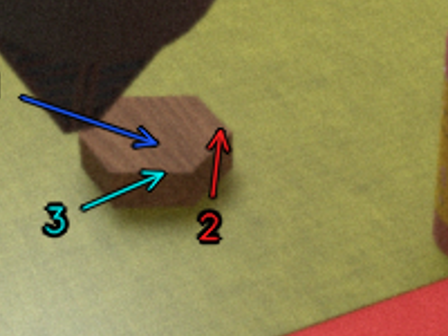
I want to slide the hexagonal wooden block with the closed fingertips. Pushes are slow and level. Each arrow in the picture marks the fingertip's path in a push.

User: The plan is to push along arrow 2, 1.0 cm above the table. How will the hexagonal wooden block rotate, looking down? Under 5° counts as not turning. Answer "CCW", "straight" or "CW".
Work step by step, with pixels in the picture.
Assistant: The push goes from (212, 196) to (220, 131).
In the picture, it goes mostly up.
The center of mass is at (156, 150).
The push's line passes right of the center of mass.
Pushing up, right of the center of mass, turns it counterclockwise.
Answer: CCW
